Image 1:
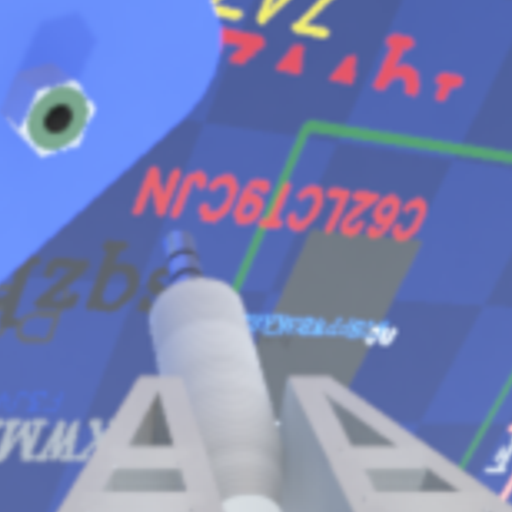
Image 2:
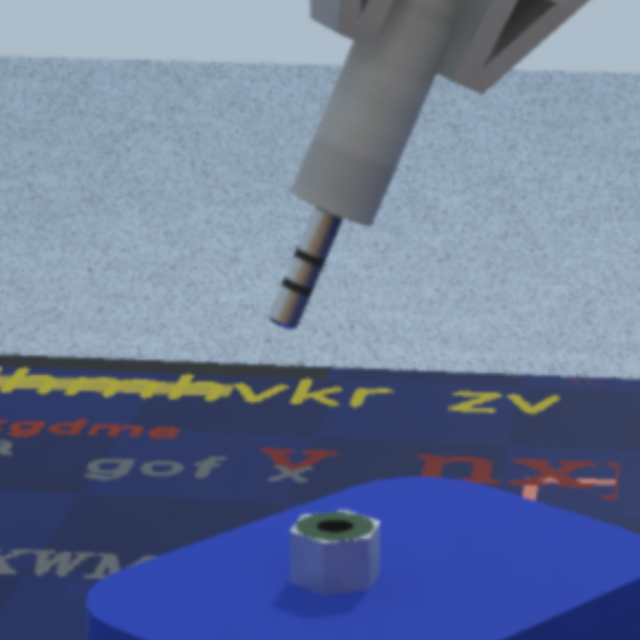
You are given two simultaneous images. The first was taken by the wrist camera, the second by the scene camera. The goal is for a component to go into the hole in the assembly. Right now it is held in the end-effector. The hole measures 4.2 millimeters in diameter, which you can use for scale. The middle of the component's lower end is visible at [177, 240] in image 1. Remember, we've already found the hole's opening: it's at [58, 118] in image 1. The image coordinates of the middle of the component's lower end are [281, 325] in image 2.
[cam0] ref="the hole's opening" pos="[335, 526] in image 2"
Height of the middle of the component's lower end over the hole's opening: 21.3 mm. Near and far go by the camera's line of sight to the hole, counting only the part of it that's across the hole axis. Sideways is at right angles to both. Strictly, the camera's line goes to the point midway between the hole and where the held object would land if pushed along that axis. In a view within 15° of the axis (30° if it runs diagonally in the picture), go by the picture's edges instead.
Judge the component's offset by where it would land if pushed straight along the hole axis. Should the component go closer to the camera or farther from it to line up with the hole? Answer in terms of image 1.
Closer
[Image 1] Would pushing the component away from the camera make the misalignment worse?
Yes
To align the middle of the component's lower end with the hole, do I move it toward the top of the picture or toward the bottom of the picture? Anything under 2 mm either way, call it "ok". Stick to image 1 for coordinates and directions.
ok
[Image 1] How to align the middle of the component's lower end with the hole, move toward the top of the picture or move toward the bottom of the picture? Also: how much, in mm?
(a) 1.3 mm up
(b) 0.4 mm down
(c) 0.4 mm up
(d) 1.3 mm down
a
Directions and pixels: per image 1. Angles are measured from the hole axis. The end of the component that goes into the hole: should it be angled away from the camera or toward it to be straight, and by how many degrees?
Toward the camera, 15°
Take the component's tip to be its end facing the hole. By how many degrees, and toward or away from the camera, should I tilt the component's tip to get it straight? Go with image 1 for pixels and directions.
15 degrees, toward the camera.
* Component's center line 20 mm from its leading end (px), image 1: [204, 352]
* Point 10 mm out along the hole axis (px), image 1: [97, 153]
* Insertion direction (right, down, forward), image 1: [-0.41, -0.51, 0.76]
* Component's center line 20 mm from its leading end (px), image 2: [352, 158]
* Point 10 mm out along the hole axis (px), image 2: [335, 440]
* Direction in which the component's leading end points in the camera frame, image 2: [-0.39, 0.91, 0.09]
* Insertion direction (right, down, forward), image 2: [-0.01, 0.97, 0.25]
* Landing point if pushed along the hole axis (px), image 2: [282, 508]
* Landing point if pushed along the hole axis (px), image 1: [88, 160]
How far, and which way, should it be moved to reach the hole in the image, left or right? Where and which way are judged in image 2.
5.8 mm right
